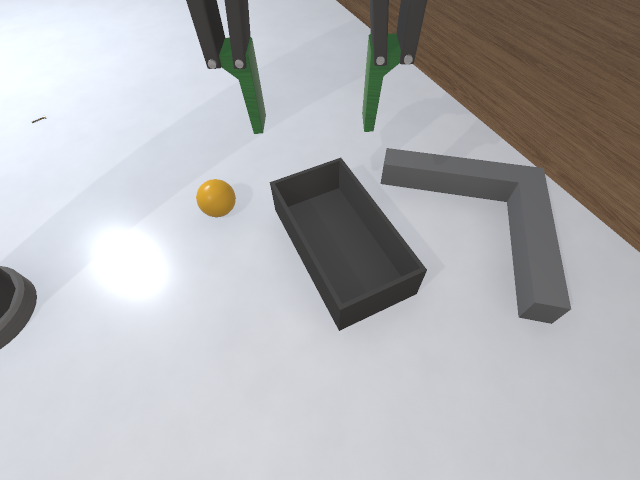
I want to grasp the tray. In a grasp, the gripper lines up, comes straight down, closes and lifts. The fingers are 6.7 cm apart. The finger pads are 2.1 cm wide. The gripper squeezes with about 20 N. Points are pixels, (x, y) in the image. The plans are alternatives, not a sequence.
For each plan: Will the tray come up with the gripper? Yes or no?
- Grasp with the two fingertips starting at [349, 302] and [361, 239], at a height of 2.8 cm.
No
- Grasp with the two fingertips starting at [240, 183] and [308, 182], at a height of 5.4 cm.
No
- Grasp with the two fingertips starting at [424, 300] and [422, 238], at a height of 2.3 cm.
No
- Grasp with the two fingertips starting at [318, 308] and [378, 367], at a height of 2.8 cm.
No
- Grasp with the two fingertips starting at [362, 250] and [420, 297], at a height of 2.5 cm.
Yes
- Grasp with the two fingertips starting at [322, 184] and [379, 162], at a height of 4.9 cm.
No
